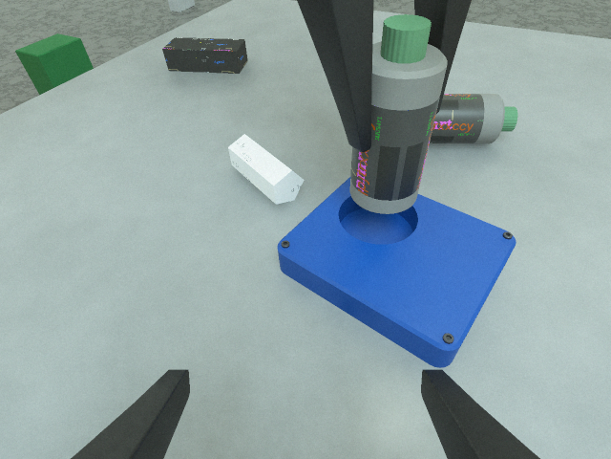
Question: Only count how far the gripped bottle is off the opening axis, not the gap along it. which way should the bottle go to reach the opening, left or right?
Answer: left
